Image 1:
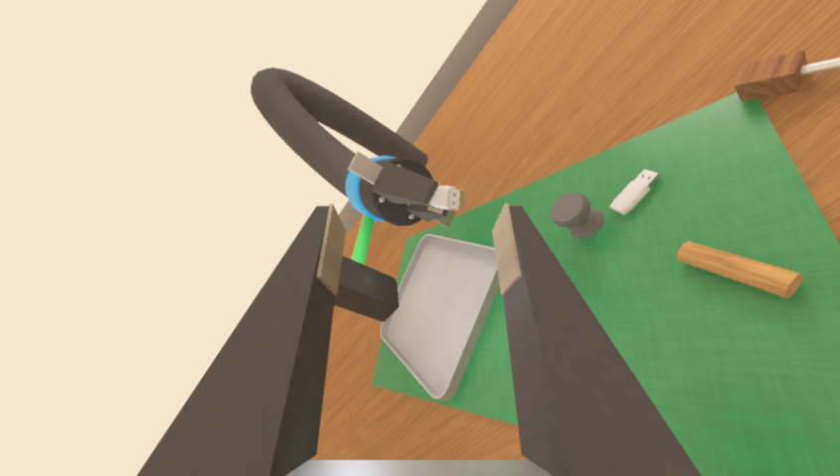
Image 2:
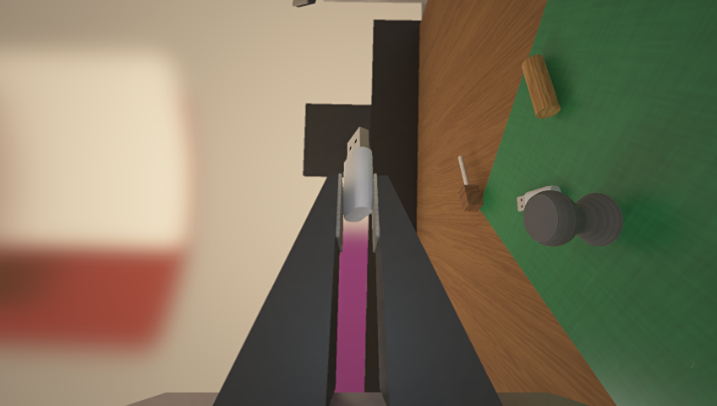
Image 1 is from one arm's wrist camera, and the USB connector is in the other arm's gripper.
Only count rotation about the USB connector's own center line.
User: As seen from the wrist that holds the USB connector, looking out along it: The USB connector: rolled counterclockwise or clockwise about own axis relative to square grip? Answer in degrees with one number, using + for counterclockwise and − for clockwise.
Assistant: -28
